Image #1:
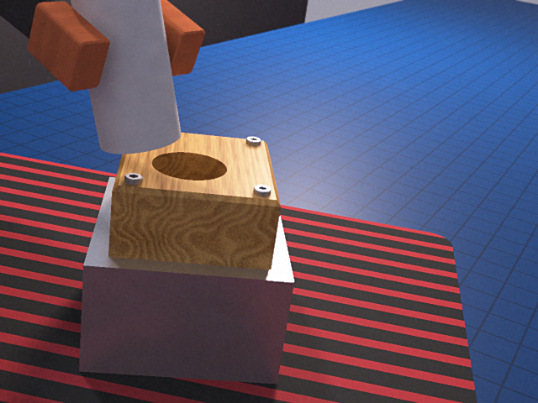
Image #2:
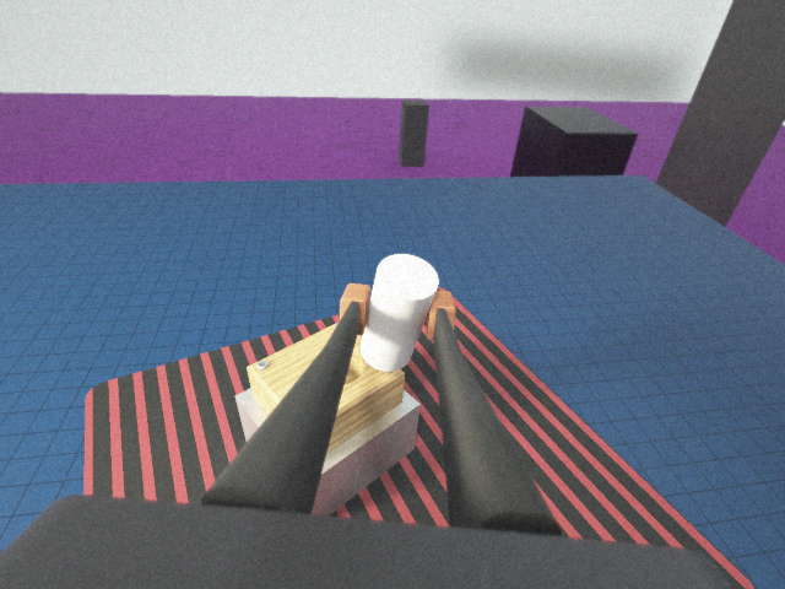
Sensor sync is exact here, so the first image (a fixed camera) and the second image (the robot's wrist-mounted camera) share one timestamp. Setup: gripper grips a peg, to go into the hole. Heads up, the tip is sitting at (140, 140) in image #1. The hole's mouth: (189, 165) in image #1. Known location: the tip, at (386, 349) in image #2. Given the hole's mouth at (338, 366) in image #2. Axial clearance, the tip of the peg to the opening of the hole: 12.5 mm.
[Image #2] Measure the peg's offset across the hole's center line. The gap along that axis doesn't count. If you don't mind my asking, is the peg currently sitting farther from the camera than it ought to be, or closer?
closer
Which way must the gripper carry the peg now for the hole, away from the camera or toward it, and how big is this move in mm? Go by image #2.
Away from the camera, 2 mm.
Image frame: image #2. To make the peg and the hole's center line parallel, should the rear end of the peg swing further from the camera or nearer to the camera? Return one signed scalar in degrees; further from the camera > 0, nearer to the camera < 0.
+11.7
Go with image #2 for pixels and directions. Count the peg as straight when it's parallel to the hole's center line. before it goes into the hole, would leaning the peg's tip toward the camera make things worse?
no
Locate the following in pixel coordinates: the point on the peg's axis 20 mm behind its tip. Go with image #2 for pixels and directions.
(394, 321)
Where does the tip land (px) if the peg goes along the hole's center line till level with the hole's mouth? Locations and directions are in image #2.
(385, 368)
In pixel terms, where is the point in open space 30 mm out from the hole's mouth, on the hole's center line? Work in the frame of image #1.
(198, 72)
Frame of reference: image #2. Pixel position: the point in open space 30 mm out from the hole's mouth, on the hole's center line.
(337, 316)
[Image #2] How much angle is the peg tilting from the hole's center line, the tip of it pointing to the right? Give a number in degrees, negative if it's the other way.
-7.1
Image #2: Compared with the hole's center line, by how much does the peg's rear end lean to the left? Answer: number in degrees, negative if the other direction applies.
-7.1
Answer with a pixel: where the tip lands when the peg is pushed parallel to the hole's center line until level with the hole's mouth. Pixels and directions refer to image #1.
(138, 180)
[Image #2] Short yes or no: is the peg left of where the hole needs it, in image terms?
No
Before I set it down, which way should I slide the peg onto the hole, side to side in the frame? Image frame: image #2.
Left
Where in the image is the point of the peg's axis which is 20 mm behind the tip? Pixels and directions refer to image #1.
(128, 71)
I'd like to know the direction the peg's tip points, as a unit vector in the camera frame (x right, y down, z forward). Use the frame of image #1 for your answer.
[0.11, 0.91, 0.40]
